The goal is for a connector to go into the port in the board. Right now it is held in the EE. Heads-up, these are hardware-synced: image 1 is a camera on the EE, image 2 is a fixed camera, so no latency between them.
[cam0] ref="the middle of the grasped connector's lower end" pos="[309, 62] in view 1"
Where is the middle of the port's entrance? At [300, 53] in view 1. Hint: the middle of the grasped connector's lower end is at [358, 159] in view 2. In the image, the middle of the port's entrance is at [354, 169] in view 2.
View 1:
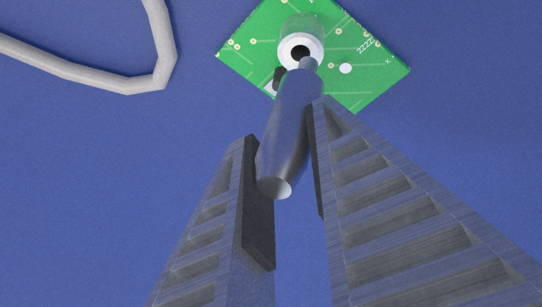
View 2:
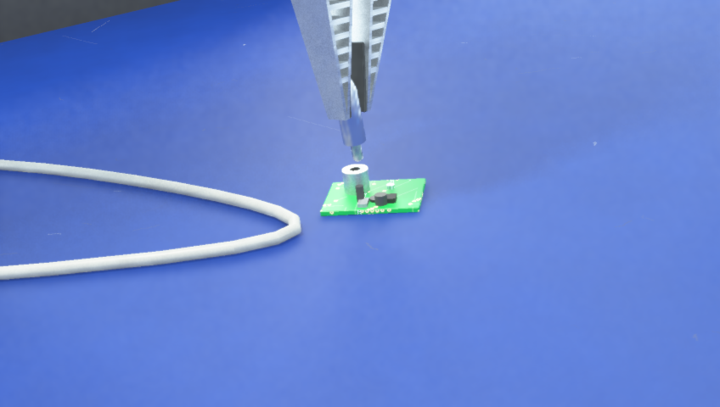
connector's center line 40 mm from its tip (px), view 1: [280, 166]
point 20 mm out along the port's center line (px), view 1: [296, 94]
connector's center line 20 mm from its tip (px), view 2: [351, 125]
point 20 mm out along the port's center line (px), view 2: [350, 132]
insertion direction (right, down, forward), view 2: [0.10, 0.92, 0.39]
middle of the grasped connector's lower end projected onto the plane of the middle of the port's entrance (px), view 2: [359, 167]
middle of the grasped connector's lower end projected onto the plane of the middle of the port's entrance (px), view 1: [309, 54]

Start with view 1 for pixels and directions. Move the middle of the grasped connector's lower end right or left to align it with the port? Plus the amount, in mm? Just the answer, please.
left, 3 mm

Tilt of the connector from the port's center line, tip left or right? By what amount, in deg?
right, 7°

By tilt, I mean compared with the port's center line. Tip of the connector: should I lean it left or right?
Left.

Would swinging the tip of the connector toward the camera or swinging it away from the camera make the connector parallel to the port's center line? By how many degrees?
away, 4°

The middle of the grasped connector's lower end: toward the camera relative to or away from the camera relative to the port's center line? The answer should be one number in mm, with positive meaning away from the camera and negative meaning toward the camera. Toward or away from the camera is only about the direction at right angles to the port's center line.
0

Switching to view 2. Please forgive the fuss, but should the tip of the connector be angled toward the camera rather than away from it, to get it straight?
Yes

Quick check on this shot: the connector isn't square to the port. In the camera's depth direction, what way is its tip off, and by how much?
Away from the camera, 7°
